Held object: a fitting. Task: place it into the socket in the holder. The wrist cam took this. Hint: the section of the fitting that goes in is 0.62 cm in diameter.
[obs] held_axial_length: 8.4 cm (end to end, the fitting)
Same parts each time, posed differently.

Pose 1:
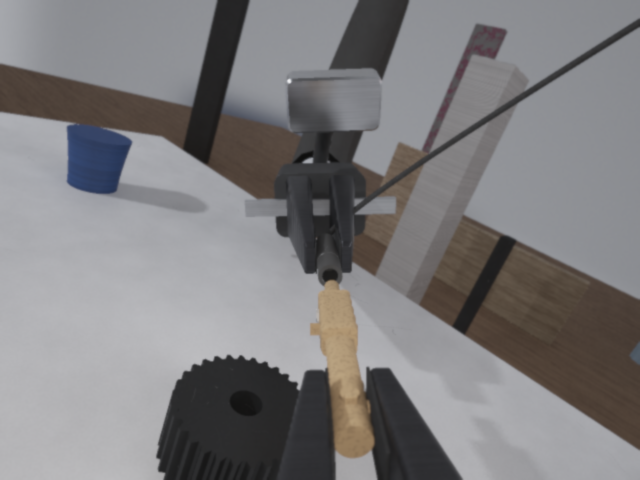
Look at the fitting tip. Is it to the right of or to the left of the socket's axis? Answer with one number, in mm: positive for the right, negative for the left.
0.0

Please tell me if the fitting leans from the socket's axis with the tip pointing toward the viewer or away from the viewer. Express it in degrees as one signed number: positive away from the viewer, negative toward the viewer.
0

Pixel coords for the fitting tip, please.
[331, 286]

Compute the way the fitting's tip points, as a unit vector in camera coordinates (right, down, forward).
[-0.03, -0.30, 0.95]

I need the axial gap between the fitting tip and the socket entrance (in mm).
11.1 mm

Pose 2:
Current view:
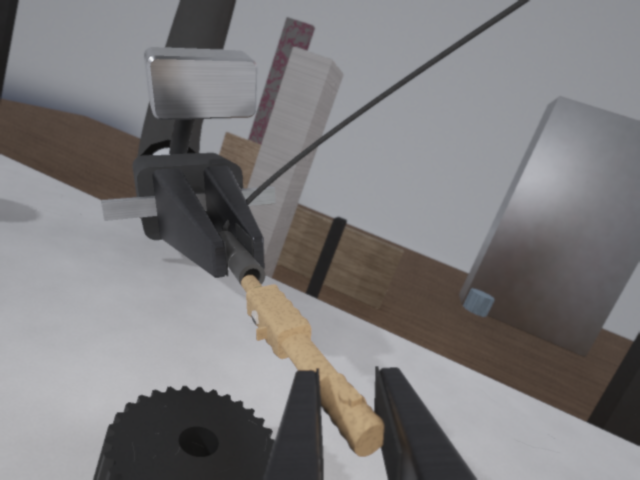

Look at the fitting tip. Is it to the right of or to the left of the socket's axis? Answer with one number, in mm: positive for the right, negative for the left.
-2.5

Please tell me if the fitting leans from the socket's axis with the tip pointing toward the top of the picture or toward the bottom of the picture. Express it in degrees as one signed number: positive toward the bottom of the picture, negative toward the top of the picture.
-3

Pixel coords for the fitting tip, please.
[248, 282]

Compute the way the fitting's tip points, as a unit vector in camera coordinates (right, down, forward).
[-0.47, -0.35, 0.81]

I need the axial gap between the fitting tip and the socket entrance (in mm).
3.4 mm

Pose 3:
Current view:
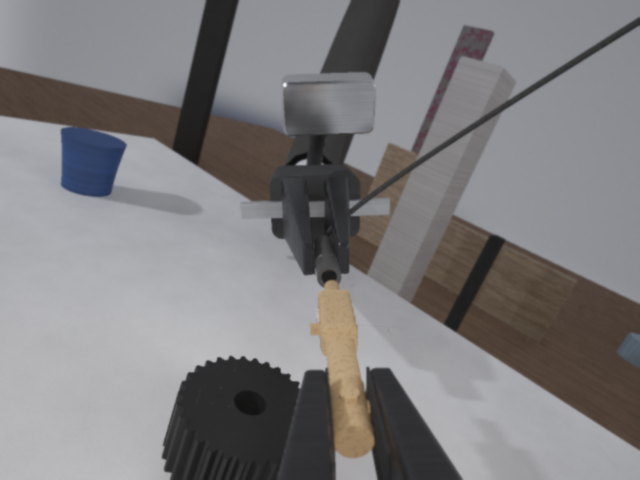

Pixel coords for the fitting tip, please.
[331, 286]

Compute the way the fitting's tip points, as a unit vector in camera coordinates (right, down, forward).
[-0.03, -0.30, 0.95]

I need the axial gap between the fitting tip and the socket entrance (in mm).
14.3 mm

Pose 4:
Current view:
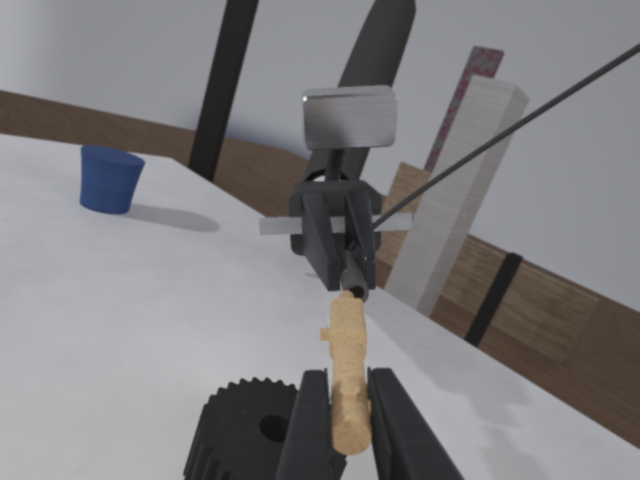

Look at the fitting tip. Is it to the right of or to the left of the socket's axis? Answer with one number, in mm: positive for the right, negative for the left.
-4.4

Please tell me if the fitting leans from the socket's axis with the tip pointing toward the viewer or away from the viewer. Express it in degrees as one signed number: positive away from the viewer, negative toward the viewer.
+2

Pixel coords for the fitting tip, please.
[346, 297]

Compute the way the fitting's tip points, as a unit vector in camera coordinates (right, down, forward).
[0.05, -0.24, 0.97]

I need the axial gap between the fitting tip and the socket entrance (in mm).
3.5 mm

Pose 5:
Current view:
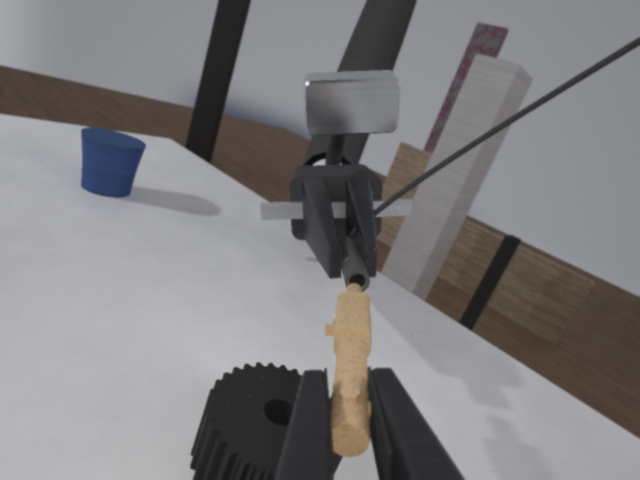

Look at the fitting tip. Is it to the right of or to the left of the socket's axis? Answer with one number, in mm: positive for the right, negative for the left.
-2.4

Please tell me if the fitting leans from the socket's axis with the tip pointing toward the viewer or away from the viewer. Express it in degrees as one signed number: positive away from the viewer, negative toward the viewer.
+3

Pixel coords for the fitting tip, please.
[353, 290]

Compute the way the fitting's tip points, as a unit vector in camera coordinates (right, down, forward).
[0.09, -0.28, 0.96]

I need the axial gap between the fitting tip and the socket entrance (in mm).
8.7 mm

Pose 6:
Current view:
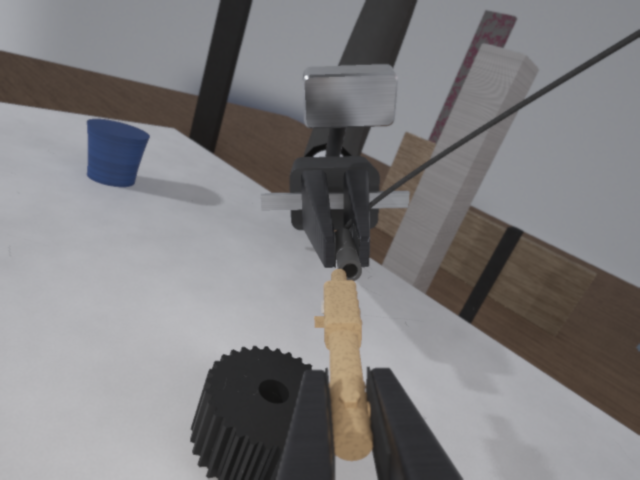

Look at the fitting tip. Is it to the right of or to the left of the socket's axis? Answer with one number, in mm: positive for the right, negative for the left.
-5.3

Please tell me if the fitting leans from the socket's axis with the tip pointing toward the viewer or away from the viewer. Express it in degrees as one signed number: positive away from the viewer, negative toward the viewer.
-3

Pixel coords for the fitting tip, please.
[338, 275]

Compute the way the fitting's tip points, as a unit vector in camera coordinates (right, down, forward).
[0.01, -0.37, 0.93]

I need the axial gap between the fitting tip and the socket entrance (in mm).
18.0 mm
